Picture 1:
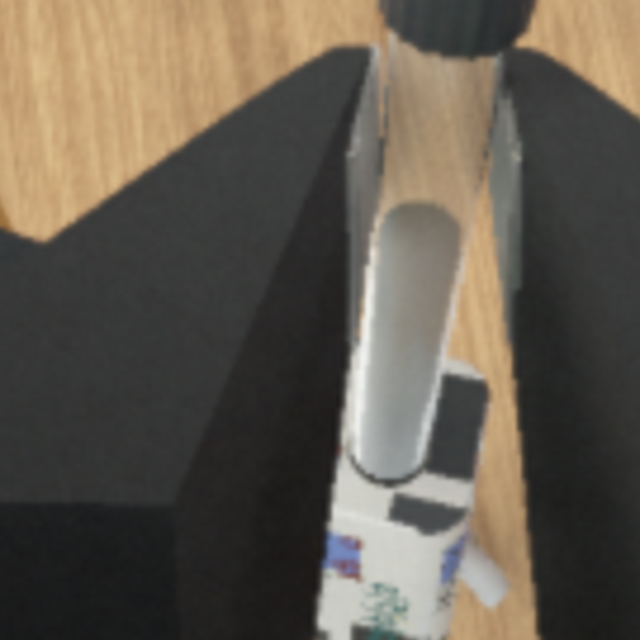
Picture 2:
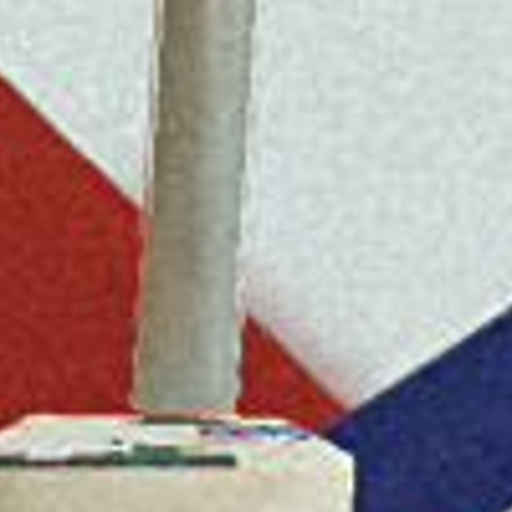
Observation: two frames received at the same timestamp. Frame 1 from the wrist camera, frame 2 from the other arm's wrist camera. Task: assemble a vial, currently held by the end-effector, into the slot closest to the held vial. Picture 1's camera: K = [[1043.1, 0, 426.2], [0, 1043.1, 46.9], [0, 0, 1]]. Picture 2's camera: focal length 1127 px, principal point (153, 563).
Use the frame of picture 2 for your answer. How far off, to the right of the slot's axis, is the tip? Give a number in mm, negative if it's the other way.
0.0
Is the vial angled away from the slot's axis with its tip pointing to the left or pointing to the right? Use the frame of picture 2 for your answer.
Left
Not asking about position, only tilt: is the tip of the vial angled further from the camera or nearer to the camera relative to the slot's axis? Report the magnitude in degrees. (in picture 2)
3° nearer
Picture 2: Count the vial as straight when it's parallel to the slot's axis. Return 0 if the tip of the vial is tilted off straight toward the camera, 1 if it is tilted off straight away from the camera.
0
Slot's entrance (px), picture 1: (389, 447)
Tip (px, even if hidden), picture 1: (389, 445)
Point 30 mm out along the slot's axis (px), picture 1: (395, 337)
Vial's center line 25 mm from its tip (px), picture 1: (401, 367)
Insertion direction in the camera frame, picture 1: [-0.05, 0.75, 0.66]
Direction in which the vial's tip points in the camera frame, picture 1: [-0.09, 0.70, 0.71]
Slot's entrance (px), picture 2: (182, 421)
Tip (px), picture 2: (182, 415)
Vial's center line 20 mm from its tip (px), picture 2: (195, 228)
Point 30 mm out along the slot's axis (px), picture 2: (184, 133)
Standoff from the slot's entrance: 0.6 mm
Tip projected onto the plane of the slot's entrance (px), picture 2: (182, 421)
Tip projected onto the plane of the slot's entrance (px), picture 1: (389, 447)
